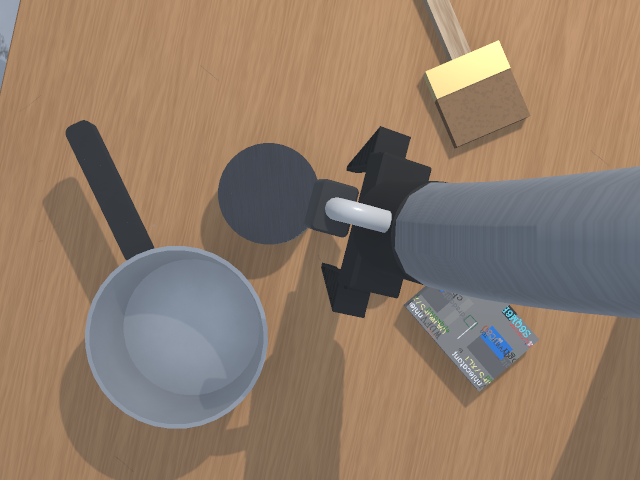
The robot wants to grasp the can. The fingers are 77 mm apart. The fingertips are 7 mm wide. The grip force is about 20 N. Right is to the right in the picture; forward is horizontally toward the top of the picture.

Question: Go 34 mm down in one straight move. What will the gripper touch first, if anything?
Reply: Nothing
